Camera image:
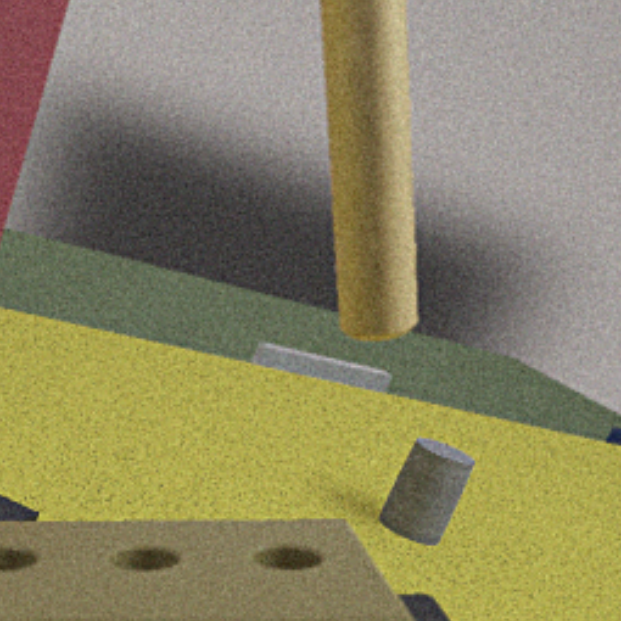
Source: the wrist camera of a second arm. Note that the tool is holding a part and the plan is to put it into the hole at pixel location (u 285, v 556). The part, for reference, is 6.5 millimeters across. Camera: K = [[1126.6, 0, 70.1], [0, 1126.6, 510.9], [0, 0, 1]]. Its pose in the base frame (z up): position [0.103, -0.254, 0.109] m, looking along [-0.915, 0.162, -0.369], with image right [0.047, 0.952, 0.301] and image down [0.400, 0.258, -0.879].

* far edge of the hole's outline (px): (287, 544)
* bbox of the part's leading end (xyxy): [348, 322, 409, 340]
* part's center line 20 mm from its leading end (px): (367, 92)
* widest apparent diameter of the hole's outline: 71 px
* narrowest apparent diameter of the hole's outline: 24 px
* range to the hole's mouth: 11.1 cm
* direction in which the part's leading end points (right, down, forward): [0.16, 0.89, 0.42]
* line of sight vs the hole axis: 70 deg

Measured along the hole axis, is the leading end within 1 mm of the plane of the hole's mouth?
no
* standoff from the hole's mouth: 22.0 mm
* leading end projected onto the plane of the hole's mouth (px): (363, 565)

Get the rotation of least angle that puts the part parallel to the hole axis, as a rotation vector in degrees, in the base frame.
[-9, -6, -3]

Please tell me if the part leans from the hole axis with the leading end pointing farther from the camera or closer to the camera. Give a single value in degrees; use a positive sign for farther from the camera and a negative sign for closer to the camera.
9

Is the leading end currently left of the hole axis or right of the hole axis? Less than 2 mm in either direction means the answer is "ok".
right

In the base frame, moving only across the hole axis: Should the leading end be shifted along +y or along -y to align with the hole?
-y

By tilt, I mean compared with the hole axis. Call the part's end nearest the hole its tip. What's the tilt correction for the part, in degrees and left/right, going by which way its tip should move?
6° left

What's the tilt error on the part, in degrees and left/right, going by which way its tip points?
6° right
